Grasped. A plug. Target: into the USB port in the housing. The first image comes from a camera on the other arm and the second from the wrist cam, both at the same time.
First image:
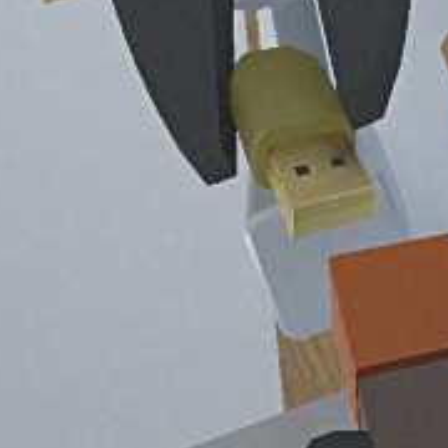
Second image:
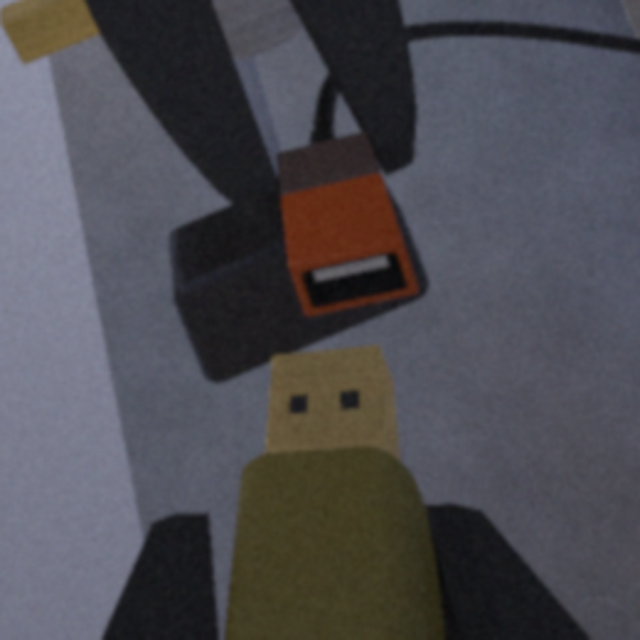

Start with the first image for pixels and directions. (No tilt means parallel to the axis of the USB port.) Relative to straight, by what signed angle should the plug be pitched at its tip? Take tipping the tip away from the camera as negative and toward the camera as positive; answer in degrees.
+3°
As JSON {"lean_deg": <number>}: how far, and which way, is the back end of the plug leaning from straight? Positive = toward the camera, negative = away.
{"lean_deg": 3}
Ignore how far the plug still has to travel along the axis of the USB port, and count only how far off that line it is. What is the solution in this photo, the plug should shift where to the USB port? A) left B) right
B
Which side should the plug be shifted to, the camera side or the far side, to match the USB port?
The camera side, 2.6 mm.
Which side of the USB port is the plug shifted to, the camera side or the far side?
The far side, 2.6 mm.
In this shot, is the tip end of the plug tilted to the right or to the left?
It's tilted to the right.
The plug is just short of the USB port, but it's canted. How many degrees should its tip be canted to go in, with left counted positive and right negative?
+8°
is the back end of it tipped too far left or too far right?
left
